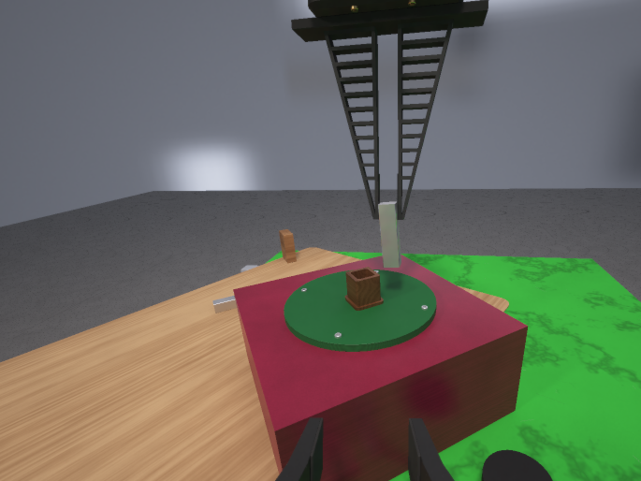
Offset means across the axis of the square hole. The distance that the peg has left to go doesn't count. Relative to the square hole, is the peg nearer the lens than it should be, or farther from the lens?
Farther

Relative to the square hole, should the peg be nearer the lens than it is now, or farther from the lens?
Nearer

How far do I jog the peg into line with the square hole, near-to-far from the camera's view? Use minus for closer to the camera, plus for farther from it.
-7.4 mm

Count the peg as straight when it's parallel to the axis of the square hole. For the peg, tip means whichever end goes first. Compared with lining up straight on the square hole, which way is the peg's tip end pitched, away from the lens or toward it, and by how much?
Toward the lens, 5°

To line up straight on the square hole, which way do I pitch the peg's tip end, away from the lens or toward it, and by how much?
Away from the lens, 5°

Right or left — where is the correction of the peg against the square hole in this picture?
Left

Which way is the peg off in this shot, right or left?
It's off to the right.

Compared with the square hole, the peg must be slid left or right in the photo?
Left

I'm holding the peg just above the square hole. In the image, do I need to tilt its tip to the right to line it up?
No
